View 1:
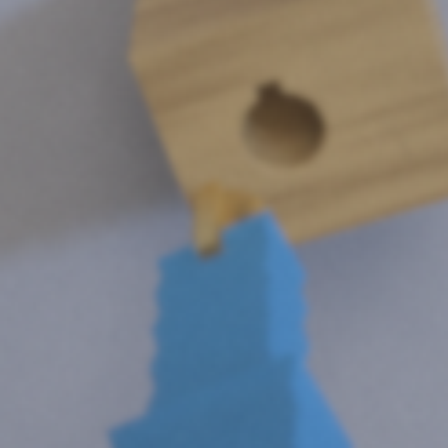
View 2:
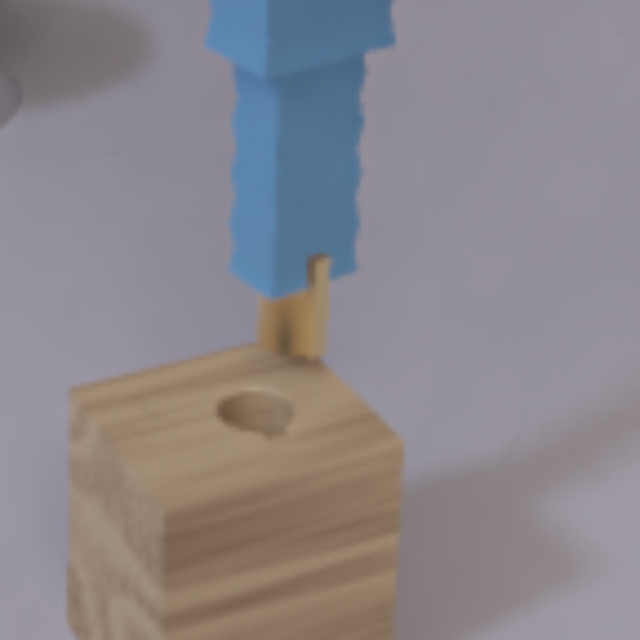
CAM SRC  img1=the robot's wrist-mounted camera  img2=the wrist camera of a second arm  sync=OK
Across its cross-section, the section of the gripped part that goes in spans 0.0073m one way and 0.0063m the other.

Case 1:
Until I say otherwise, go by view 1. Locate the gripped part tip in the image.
[231, 222]
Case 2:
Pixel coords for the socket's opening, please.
[282, 133]
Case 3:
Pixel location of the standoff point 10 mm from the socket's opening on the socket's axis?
[284, 193]
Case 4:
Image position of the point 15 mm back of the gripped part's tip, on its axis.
[230, 326]
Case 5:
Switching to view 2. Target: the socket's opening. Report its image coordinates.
[256, 409]
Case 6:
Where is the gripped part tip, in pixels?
[291, 338]
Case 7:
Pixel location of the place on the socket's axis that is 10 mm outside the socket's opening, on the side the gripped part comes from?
[259, 308]
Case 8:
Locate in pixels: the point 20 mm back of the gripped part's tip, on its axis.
[297, 135]
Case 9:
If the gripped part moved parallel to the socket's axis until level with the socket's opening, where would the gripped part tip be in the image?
[289, 368]
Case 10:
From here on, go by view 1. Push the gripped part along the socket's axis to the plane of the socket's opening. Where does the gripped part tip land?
[231, 203]
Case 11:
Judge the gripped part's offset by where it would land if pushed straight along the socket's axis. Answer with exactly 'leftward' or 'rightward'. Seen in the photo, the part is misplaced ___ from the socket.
leftward
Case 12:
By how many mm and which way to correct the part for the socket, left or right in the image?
4.1 mm right
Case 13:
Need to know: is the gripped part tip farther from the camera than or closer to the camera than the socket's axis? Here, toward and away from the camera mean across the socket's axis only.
farther
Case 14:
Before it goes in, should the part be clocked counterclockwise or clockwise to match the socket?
clockwise
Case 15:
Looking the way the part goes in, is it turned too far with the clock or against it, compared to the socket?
Against it
